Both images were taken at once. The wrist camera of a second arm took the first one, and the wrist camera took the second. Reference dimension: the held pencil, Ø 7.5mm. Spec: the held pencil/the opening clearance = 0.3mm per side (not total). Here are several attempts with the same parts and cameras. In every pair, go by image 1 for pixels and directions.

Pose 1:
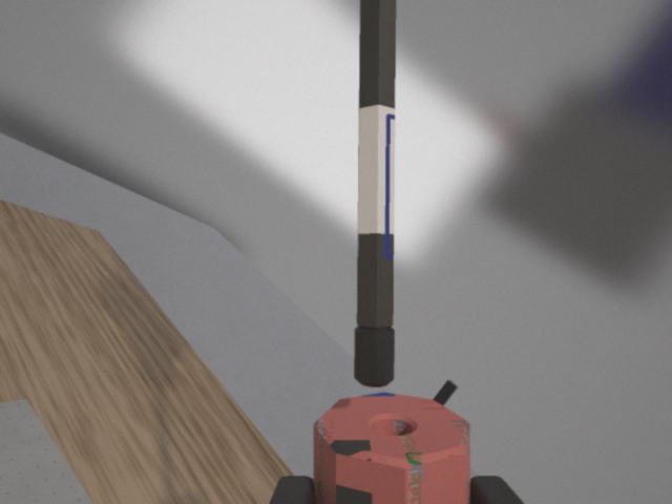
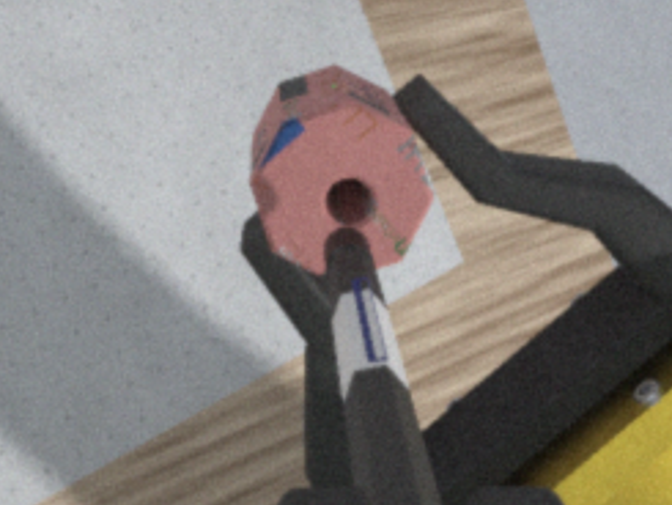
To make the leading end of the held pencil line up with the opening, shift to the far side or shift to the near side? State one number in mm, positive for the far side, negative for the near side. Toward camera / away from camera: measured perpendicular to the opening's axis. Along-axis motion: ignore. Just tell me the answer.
3.0
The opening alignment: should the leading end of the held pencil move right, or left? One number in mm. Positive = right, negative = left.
3.5
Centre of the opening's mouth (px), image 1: (392, 424)
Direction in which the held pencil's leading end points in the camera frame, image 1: [-0.01, 1.00, -0.01]

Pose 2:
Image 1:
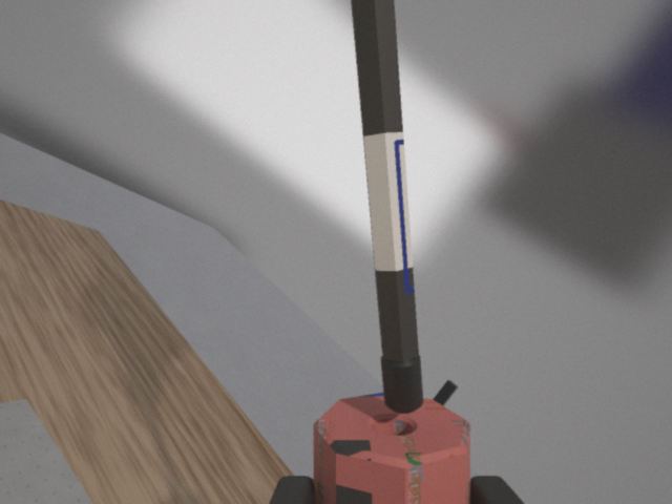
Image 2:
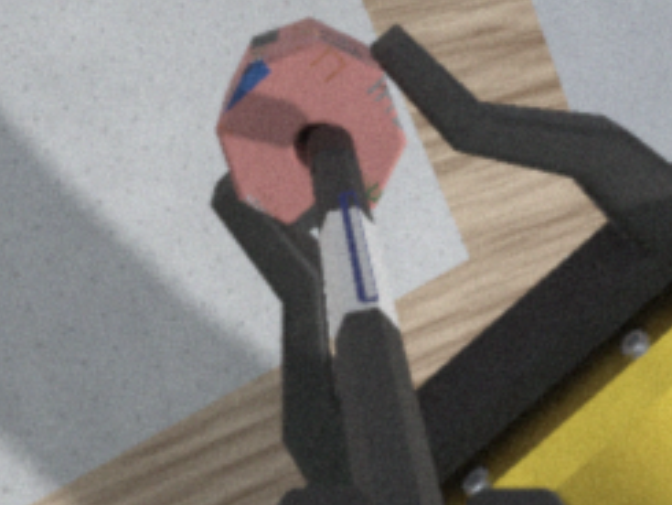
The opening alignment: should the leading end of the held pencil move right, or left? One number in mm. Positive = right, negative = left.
-2.2
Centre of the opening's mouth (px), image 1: (392, 424)
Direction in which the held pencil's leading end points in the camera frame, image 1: [0.10, 0.98, 0.19]
